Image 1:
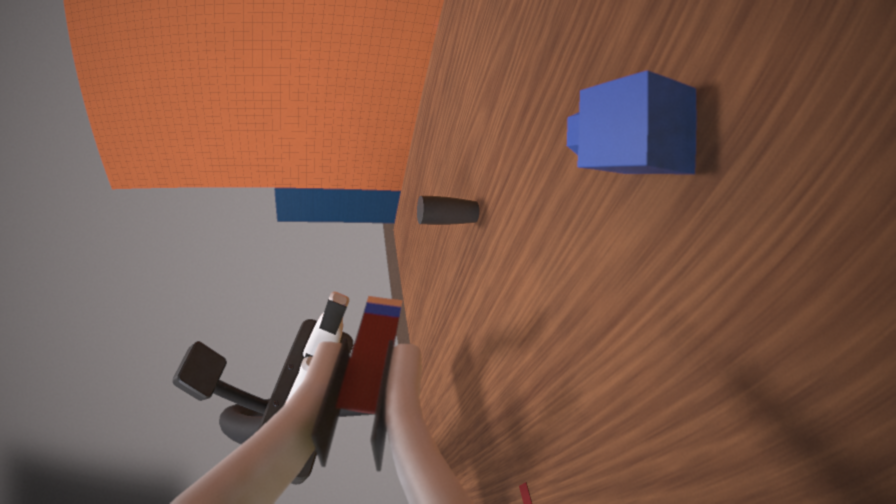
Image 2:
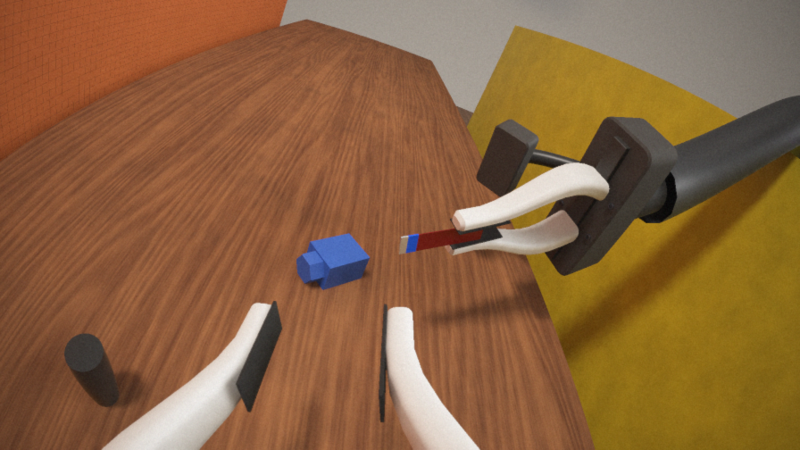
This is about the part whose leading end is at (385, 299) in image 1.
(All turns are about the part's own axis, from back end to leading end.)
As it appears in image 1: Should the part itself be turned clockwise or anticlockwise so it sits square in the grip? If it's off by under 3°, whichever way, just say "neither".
Anticlockwise
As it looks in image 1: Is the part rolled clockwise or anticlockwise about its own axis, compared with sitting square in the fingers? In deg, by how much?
Clockwise, 8°
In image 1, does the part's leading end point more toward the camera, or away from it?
Away
